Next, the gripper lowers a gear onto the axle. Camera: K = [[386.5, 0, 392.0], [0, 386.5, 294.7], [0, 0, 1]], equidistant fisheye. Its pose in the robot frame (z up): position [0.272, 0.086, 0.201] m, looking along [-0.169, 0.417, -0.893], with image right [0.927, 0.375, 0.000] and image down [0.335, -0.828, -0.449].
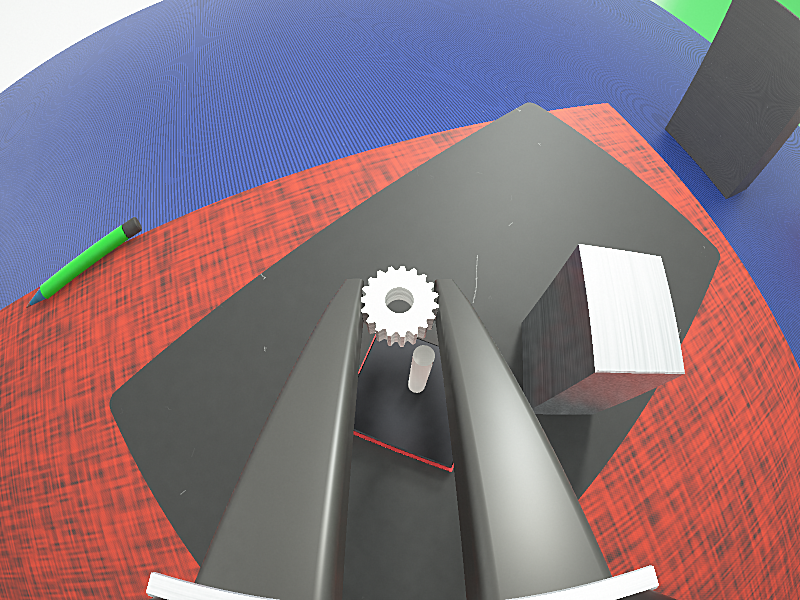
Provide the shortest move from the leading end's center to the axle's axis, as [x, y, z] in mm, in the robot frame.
[15.6, -12.7, 0.0]

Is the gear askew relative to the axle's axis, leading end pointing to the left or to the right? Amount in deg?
0°

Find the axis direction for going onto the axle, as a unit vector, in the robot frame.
[0.00, 0.00, -1.00]

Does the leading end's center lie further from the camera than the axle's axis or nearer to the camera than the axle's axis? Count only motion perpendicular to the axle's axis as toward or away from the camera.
Further

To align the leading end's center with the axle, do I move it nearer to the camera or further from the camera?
Nearer
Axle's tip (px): [423, 355]
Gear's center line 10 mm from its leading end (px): [399, 301]
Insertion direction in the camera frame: [0.00, 0.45, 0.89]
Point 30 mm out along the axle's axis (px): [431, 326]
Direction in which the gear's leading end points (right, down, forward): [0.00, 0.45, 0.89]
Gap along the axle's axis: 2.3 mm
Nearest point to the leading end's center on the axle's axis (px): [424, 353]
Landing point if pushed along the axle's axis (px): [398, 314]
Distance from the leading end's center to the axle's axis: 20.1 mm
